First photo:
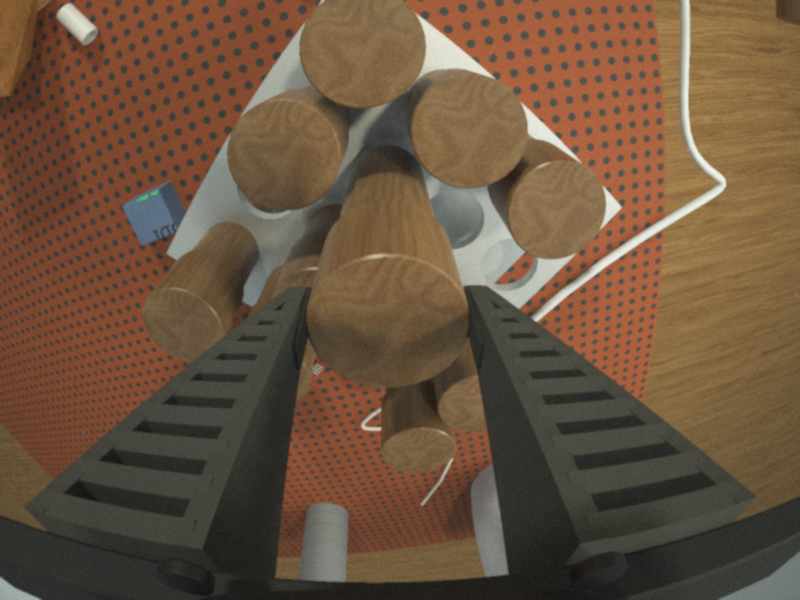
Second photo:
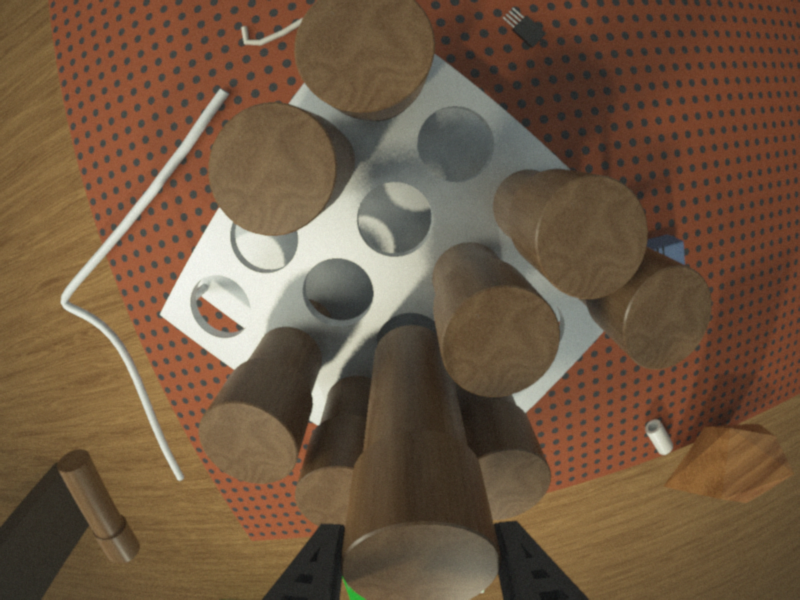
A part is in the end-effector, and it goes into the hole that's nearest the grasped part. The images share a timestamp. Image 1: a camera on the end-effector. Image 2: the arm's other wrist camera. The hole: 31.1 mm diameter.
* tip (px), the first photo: [387, 179]
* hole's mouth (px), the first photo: [387, 171]
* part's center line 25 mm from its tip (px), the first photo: [387, 199]
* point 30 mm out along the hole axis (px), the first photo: [387, 191]
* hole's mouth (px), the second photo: [410, 345]
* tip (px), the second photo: [411, 359]
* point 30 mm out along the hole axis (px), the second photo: [412, 378]
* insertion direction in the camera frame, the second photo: [0.00, -0.33, 0.94]
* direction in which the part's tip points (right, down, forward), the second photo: [0.00, -0.33, 0.94]
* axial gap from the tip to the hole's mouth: 13.8 mm
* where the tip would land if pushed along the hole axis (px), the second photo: [410, 345]
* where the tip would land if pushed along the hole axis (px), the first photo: [386, 171]
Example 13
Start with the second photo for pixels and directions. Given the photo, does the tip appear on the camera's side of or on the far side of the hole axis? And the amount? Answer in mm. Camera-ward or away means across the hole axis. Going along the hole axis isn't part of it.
0.0 mm
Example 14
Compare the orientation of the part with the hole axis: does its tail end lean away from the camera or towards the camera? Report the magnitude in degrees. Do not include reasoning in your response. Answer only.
0°
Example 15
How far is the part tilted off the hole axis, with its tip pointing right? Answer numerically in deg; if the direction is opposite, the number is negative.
0
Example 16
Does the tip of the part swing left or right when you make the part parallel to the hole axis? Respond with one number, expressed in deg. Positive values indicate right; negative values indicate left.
0
